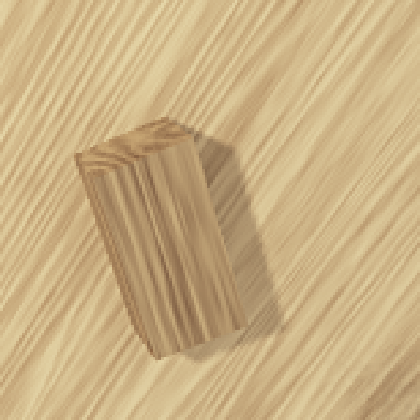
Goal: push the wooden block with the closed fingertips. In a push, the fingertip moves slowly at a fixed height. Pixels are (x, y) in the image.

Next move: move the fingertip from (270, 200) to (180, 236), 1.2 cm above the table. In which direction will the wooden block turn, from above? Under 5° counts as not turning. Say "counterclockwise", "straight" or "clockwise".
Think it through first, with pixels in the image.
In the image, it goes mostly left.
The center of mass is at (160, 240).
The push's line passes through the center of mass.
Pushing left, through the center of mass, slides it with almost no turn.
Answer: straight
